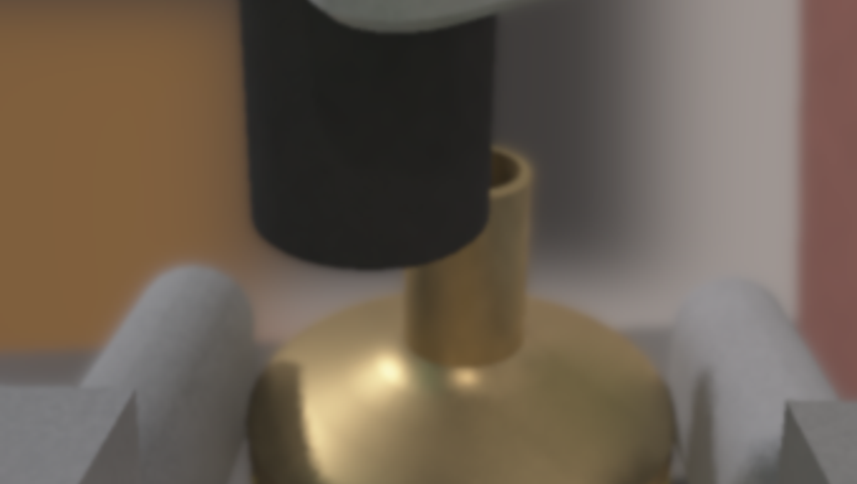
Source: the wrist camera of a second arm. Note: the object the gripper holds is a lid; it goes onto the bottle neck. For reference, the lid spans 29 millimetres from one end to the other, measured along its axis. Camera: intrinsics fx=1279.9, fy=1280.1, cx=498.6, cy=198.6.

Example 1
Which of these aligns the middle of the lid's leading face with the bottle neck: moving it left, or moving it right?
Right

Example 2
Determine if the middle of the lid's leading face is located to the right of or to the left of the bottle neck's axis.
Left

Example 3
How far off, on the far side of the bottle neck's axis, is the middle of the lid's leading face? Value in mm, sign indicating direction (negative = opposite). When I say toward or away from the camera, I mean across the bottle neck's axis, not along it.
-13

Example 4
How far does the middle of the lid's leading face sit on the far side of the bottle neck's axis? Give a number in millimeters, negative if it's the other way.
-13

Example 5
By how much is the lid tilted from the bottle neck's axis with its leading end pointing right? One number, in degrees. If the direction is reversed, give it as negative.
0

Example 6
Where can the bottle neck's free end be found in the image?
(467, 168)

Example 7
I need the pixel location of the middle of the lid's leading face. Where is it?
(370, 214)

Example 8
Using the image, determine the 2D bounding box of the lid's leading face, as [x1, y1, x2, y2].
[250, 162, 488, 274]

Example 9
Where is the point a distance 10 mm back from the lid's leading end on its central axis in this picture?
(369, 72)

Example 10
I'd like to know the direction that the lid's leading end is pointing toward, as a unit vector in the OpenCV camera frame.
[-0.04, 0.89, 0.46]

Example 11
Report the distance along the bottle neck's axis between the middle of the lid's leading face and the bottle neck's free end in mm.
3 mm

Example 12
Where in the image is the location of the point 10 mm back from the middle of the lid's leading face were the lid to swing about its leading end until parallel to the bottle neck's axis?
(368, 72)

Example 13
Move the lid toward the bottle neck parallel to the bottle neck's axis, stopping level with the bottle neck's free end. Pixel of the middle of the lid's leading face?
(371, 252)

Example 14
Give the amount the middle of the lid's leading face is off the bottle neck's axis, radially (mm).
15 mm
